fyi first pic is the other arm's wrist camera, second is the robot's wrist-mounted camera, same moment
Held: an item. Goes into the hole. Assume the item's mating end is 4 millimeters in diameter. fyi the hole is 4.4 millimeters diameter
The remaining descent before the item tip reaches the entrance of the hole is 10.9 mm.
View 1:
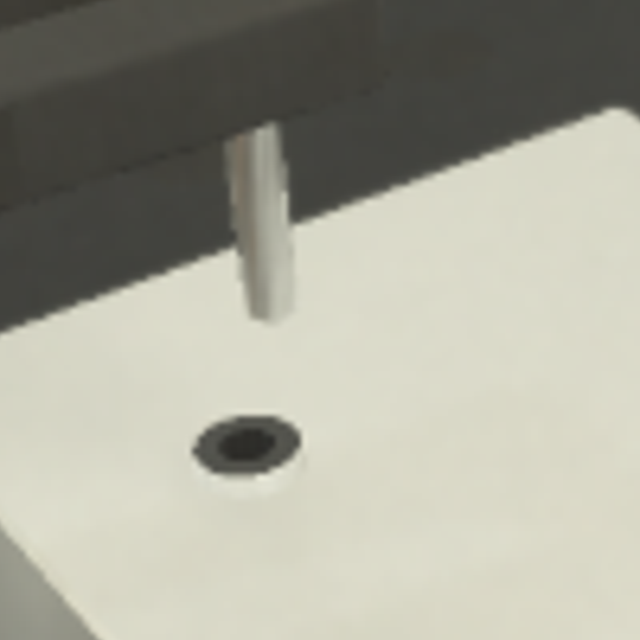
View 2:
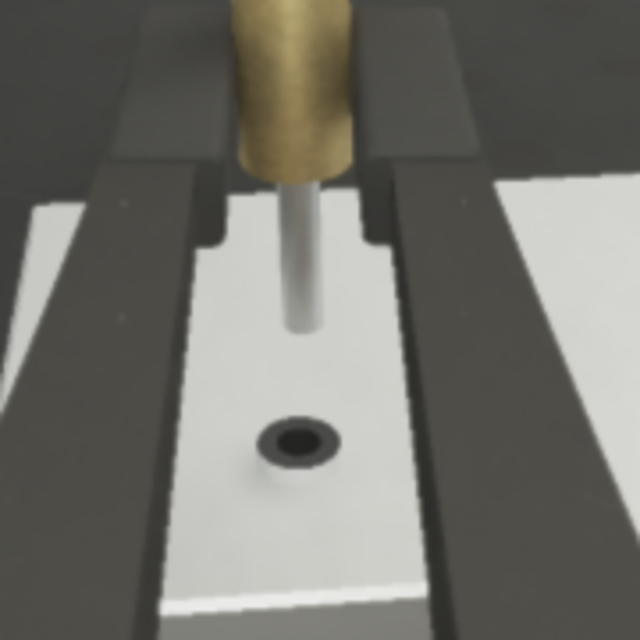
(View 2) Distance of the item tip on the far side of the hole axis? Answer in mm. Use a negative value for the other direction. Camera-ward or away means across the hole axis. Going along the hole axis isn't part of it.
3
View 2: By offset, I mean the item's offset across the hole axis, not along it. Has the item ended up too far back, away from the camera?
Yes
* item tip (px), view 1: [273, 314]
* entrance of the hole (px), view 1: [247, 445]
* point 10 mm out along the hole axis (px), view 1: [232, 333]
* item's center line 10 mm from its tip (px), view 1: [258, 193]
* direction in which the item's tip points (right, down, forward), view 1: [0.09, 0.79, 0.60]
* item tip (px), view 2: [303, 328]
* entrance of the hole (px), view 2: [298, 442]
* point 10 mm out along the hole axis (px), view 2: [296, 355]
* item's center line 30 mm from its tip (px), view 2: [292, 34]
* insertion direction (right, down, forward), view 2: [0.01, 0.92, 0.40]
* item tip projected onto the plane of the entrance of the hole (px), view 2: [305, 422]
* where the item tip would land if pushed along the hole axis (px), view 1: [288, 436]
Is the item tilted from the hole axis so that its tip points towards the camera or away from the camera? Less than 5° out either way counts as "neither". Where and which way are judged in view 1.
neither
